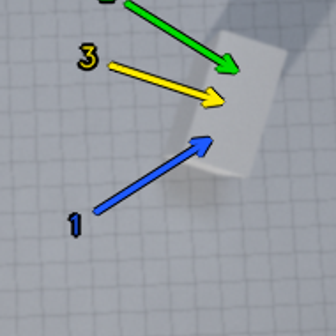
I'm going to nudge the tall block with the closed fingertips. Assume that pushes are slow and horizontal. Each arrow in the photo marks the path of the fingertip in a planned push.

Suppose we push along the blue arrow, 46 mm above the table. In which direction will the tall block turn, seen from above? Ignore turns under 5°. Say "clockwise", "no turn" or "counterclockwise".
counterclockwise
